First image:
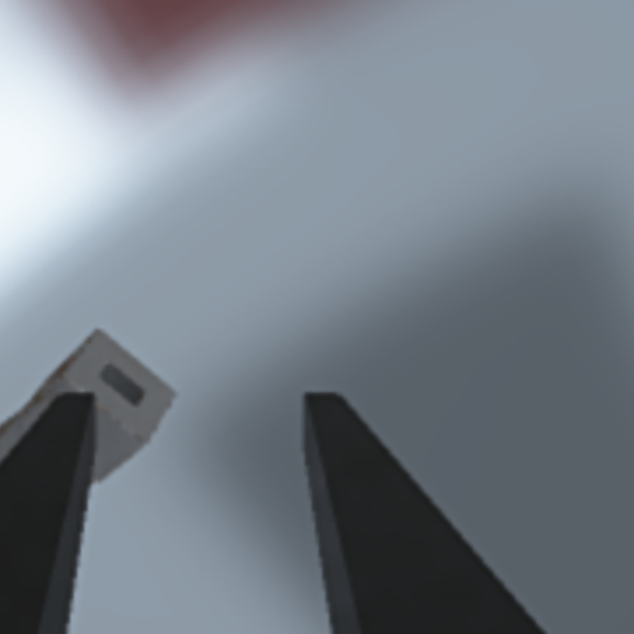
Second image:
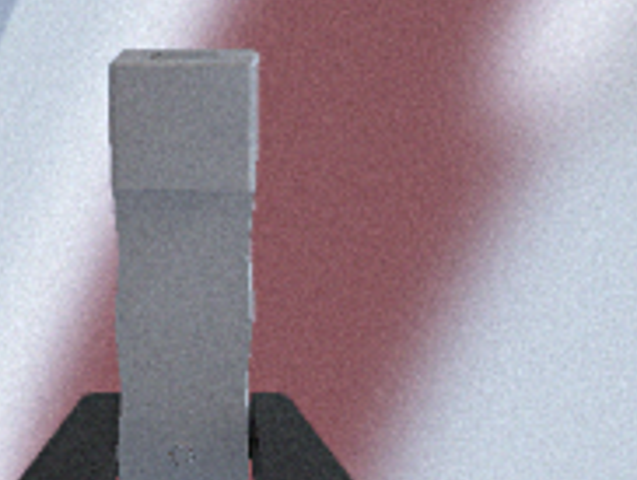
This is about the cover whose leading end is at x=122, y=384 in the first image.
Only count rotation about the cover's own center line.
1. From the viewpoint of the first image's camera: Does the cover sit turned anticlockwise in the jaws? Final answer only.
no

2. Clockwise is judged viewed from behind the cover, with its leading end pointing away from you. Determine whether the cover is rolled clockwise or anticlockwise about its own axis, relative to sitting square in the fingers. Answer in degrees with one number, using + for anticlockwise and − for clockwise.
5
